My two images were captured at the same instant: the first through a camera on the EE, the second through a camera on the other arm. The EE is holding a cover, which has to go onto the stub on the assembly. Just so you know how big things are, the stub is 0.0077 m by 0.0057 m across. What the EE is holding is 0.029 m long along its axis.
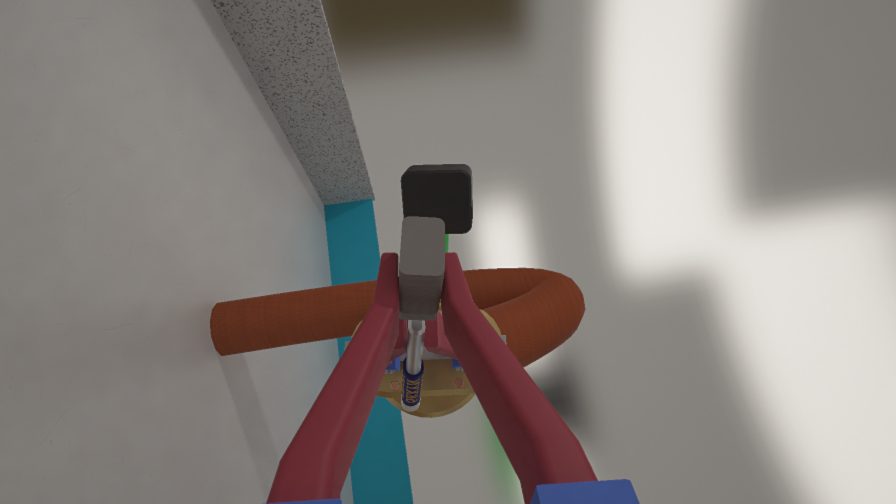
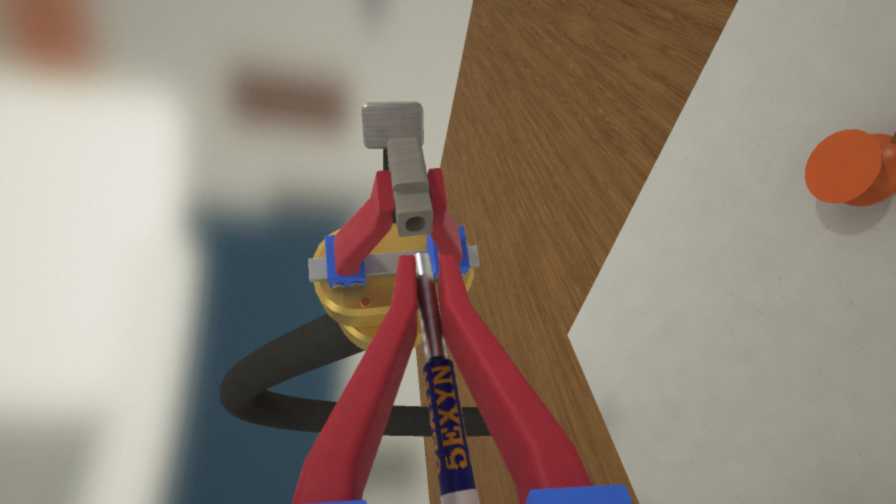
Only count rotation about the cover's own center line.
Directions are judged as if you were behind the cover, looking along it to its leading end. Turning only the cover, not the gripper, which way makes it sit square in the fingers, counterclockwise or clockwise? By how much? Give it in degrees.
Counterclockwise, 4 deg

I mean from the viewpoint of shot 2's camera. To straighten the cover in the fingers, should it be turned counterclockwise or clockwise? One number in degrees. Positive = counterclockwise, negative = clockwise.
-4

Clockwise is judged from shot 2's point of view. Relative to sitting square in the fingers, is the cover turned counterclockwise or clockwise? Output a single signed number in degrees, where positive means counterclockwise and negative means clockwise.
+4
